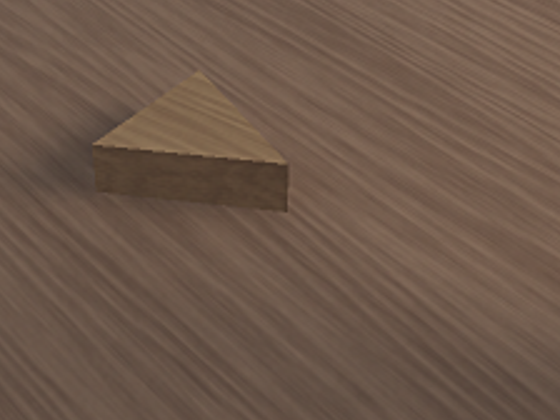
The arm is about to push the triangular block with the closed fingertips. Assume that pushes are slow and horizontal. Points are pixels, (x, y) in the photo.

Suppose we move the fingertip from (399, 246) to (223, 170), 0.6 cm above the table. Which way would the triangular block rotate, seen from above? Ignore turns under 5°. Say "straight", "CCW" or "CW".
straight
